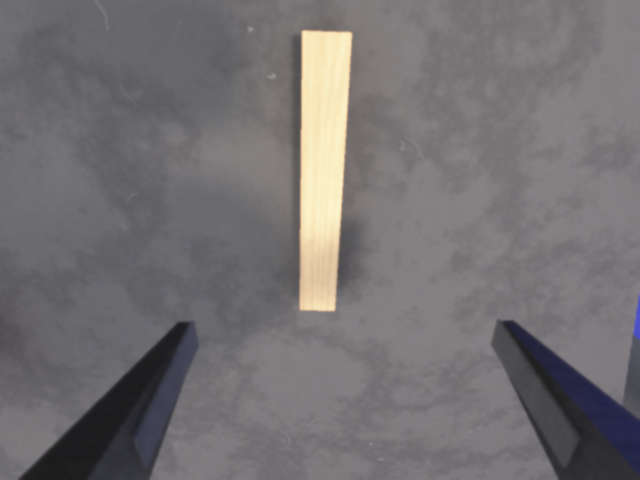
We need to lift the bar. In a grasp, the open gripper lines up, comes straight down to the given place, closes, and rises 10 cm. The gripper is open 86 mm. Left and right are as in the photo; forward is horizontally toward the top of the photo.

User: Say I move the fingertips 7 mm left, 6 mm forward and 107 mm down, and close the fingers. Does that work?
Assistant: Yes
